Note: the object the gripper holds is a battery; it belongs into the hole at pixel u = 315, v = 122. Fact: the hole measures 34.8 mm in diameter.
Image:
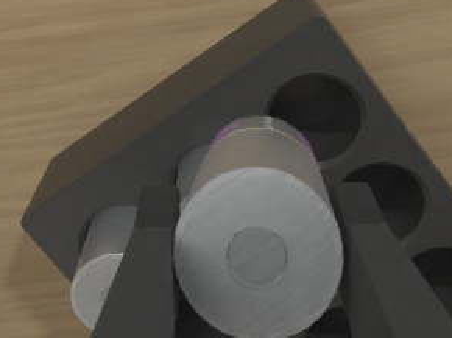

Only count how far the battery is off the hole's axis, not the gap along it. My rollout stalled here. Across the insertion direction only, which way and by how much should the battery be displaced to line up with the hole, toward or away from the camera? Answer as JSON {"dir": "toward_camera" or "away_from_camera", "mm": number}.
{"dir": "away_from_camera", "mm": 15}

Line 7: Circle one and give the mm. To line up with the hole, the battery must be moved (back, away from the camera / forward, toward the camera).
Back, away from the camera, 15 mm

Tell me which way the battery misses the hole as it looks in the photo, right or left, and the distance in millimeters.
Left, 21 millimeters

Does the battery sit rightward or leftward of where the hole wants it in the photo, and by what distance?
Leftward, 21 mm

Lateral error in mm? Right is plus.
-21 mm

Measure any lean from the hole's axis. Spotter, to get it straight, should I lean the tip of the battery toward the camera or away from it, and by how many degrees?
Toward the camera, 16°

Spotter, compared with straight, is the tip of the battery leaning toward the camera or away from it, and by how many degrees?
Away from the camera, 16°
